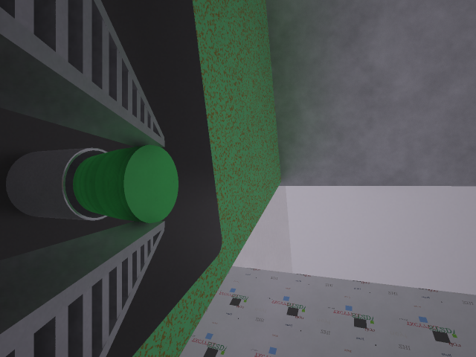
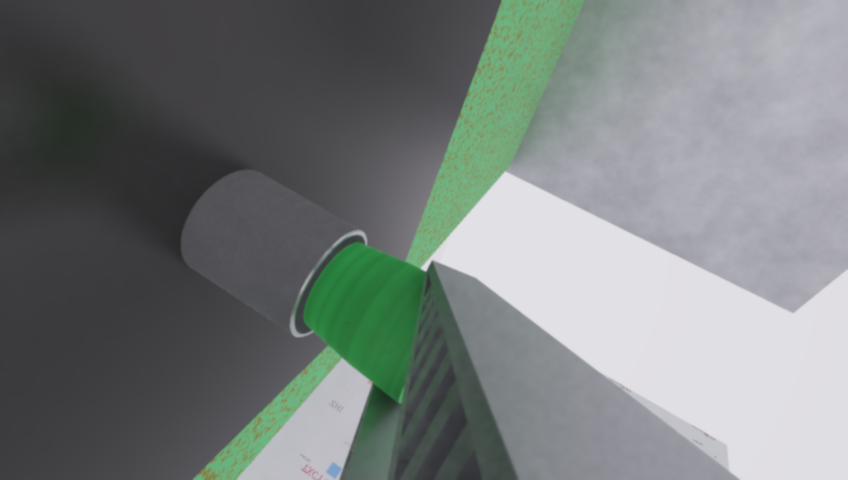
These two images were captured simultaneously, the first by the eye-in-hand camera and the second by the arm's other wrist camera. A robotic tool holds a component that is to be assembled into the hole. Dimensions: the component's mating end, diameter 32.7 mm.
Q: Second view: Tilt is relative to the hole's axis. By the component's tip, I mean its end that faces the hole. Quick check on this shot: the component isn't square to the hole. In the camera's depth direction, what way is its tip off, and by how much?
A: Away from the camera, 2°
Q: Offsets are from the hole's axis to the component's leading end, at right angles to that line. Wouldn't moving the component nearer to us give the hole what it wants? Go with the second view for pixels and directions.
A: Yes
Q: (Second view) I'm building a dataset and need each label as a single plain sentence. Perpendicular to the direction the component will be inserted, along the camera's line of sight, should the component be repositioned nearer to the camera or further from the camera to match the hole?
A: It should be repositioned nearer to the camera.
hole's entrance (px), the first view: [97, 184]
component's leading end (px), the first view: [100, 184]
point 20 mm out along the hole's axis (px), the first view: [129, 184]
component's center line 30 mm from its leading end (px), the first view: [148, 184]
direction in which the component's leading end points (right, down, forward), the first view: [-0.92, 0.00, 0.40]
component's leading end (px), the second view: [336, 284]
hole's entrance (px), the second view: [332, 284]
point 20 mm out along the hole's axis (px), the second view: [390, 319]
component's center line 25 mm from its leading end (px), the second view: [407, 329]
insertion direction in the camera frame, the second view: [-0.85, -0.47, 0.22]
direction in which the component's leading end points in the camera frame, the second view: [-0.84, -0.48, 0.25]
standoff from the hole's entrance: 0.7 mm
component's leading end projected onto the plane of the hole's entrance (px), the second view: [334, 283]
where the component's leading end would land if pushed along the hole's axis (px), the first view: [99, 184]
